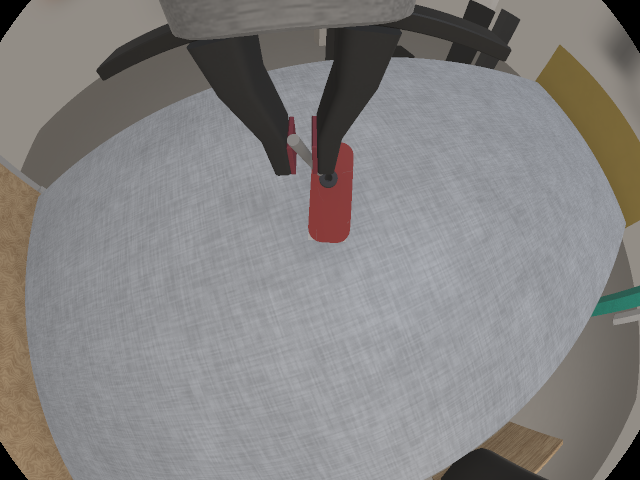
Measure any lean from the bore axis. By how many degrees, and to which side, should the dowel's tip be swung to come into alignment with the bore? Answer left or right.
10 degrees, left
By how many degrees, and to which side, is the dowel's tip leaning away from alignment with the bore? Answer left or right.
10 degrees, right
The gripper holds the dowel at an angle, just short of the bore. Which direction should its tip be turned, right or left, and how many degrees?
Left, 10 degrees
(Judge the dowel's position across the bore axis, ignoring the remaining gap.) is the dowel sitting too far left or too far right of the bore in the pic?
too far left
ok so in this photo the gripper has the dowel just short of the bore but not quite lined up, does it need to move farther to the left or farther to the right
farther to the right
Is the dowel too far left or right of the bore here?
left
